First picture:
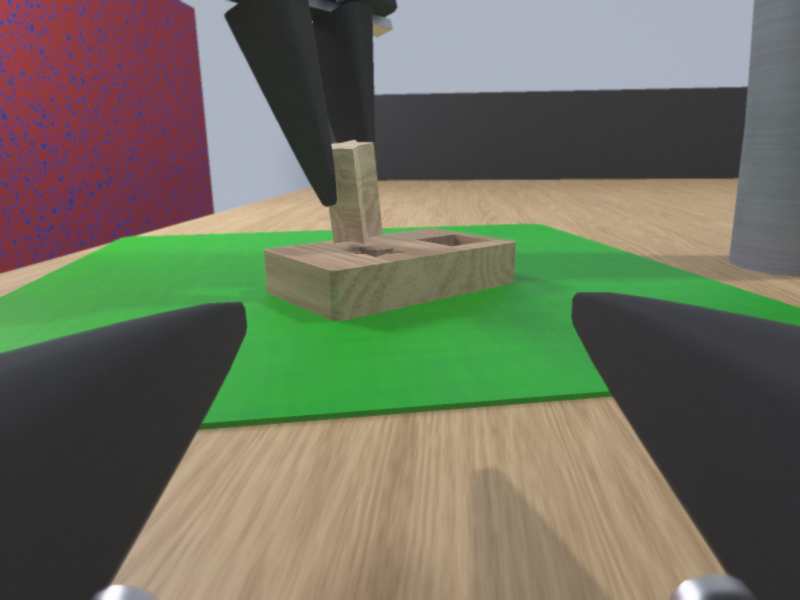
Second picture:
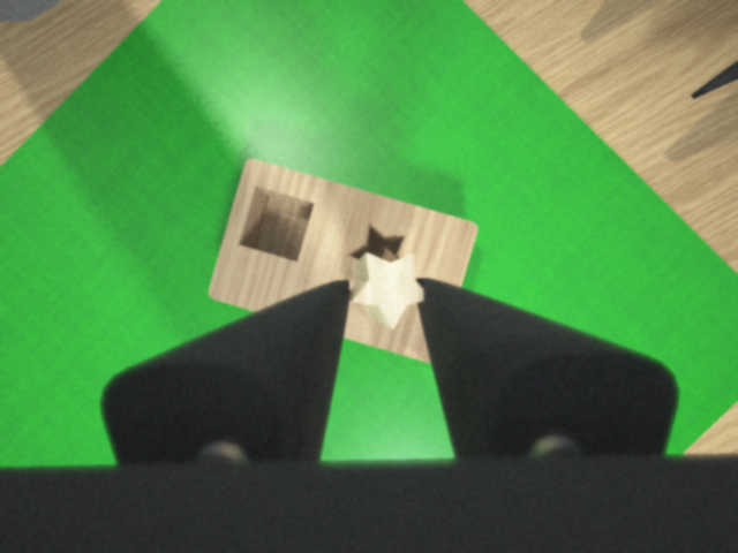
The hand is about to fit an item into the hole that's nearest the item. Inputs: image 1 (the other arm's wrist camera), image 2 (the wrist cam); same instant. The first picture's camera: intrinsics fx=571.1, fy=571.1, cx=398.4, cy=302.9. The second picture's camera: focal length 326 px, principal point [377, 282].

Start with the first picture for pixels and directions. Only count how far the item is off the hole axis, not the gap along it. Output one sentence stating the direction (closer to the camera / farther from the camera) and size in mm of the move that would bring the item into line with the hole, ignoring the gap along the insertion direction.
Move it 13 mm closer to the camera.

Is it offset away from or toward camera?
Away

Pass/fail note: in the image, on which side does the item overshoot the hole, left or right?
Left

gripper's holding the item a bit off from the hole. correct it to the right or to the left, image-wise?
to the right

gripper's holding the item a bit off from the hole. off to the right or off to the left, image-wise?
to the left

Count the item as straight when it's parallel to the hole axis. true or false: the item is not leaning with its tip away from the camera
false

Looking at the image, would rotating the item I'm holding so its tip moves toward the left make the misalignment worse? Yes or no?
No

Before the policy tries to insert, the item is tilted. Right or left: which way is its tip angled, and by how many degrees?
Right, 5 degrees

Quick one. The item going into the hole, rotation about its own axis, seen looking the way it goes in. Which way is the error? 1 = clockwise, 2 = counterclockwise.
2
